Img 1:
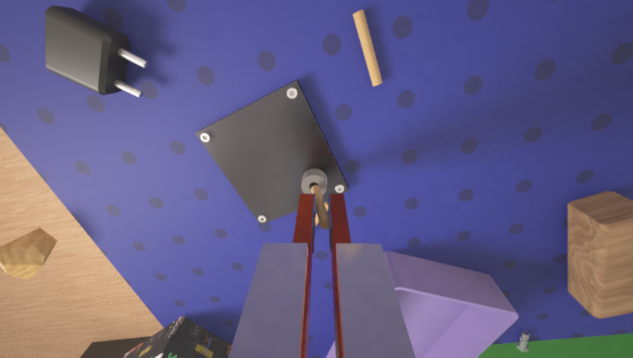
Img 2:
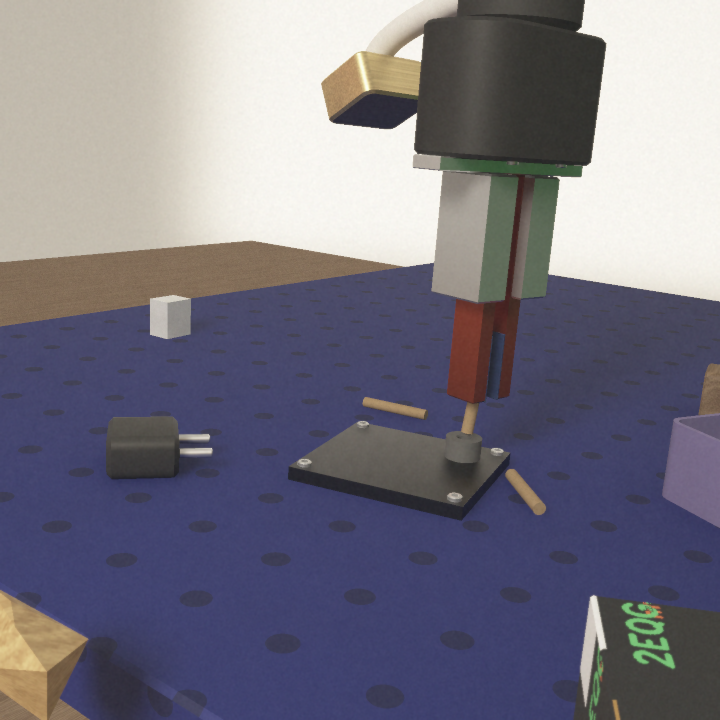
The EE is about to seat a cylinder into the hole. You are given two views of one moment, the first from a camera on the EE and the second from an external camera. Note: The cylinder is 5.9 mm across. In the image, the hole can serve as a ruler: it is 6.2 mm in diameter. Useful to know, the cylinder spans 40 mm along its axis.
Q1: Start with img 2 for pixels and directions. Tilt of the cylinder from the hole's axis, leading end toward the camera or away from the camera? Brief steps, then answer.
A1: If it were straight, the cylinder would be seen about 71° from end-on
It's seen about 79° from end-on
Its back end leans 79 - 71 = 8° away from the camera, so its leading end points toward the camera
Answer: Toward

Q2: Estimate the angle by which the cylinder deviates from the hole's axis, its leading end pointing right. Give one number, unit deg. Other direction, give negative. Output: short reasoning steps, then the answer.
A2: Leading end at [467, 432]
10 mm back along its center line: [471, 412]
If it were straight, that would be at [468, 413]
The difference has a component of 2.3 px right
At about 2.07 px/mm, that's 2.3 / 2.07 = 1.1 mm
Its back end leans asin(1.1 / 10) = 6° that way, so its leading end points left
Answer: -6

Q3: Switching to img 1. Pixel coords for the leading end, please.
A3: [315, 189]

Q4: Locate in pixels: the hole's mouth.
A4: [314, 186]

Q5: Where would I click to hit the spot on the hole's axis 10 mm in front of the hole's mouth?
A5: [313, 194]

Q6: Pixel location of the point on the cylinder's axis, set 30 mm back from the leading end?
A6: [322, 214]

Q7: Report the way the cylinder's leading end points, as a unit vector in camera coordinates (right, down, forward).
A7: [-0.14, -0.45, 0.88]

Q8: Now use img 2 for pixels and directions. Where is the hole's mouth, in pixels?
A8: [464, 437]

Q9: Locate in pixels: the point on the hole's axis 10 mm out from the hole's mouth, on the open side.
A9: [465, 417]

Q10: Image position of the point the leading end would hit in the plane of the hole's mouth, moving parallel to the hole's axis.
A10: [466, 437]

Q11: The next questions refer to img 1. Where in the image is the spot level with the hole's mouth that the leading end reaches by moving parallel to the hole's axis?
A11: [315, 187]
